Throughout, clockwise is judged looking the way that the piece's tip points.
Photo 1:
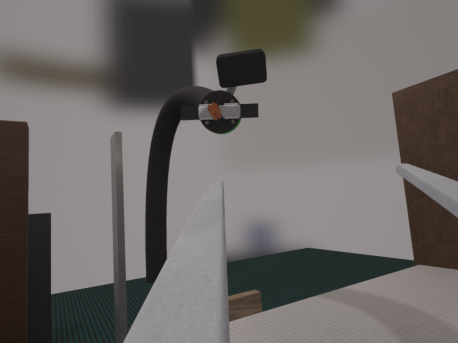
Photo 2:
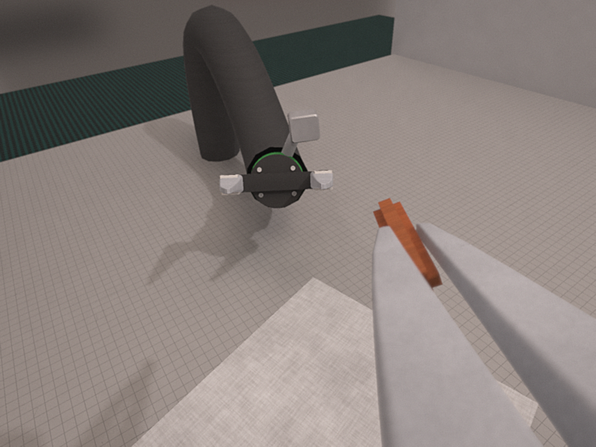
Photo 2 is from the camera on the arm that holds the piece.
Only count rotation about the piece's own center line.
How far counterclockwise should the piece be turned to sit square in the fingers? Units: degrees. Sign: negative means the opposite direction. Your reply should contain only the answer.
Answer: -19
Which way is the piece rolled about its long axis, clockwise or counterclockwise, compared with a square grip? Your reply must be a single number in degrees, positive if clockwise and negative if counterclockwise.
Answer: -19
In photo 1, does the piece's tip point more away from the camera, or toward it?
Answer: Toward
